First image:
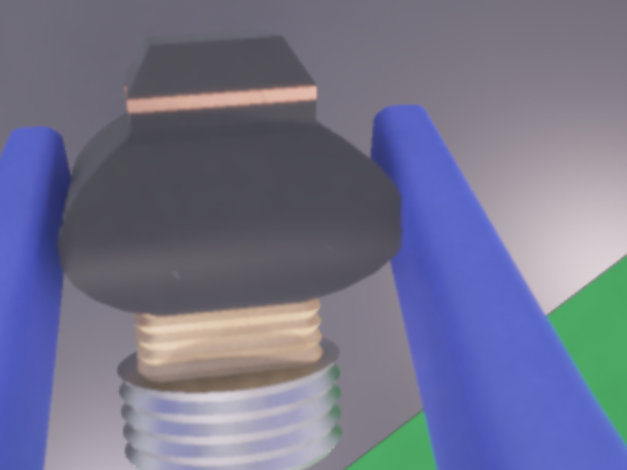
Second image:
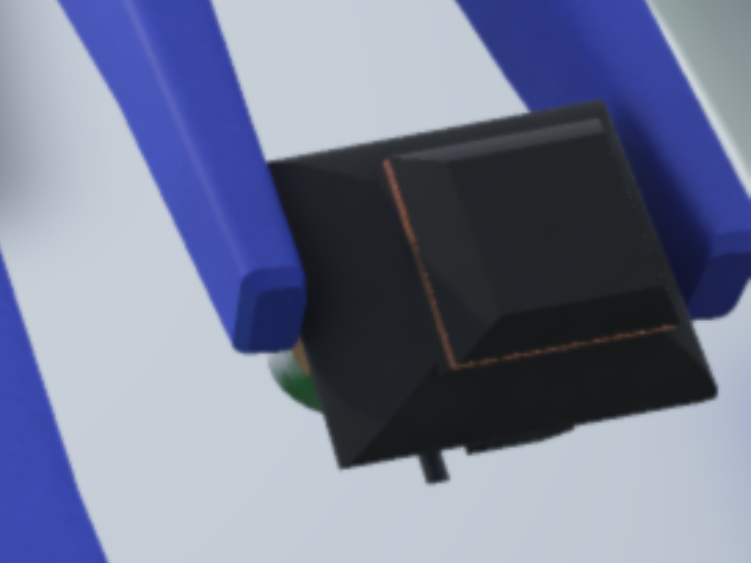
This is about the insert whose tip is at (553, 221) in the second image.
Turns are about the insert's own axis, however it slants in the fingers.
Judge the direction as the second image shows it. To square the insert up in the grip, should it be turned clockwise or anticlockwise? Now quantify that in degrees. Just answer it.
6° clockwise
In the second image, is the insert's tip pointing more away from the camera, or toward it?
Toward
